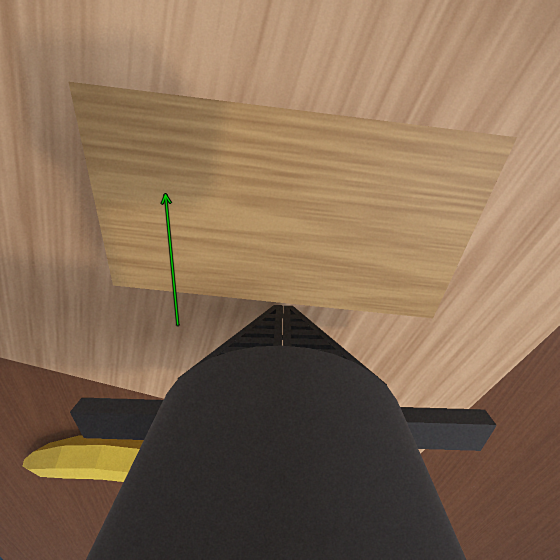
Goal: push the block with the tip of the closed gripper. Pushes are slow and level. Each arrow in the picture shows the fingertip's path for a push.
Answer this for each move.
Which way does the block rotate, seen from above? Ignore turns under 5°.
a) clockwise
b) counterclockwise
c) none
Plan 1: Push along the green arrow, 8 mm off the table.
a
